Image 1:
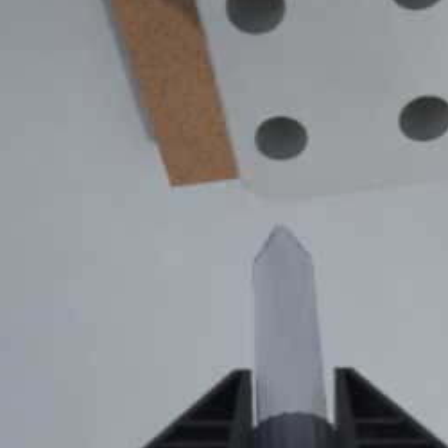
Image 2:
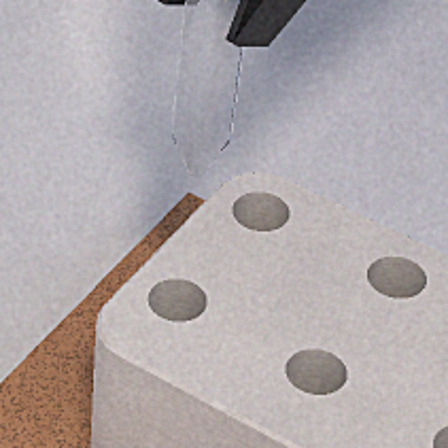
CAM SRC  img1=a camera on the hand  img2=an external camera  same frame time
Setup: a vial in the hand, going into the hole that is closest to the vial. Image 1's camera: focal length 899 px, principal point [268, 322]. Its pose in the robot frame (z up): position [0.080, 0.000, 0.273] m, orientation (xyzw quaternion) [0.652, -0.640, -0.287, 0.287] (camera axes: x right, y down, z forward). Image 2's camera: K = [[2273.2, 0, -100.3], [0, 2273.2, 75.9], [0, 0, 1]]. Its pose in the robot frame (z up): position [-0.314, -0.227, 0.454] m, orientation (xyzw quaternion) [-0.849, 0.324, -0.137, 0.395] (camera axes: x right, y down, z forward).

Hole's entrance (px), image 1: [281, 138]
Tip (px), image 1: [280, 230]
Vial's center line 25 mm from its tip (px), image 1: [286, 318]
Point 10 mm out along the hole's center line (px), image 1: [281, 165]
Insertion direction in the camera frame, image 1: [0.01, -0.74, 0.67]
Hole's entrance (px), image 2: [177, 300]
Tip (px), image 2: [196, 172]
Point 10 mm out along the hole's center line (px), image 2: [180, 267]
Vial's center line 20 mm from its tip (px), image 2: [205, 101]
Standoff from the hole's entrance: 35.7 mm
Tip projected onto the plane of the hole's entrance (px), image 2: [186, 292]
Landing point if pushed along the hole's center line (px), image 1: [280, 128]

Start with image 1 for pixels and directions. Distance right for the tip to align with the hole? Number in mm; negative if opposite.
0.1

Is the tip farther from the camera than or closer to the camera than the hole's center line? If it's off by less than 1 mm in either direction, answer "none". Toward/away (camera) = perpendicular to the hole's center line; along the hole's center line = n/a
Closer

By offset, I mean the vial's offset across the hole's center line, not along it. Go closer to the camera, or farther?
Farther.

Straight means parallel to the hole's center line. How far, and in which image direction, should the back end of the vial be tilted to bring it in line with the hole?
2° to the left

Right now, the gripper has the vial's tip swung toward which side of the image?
Left
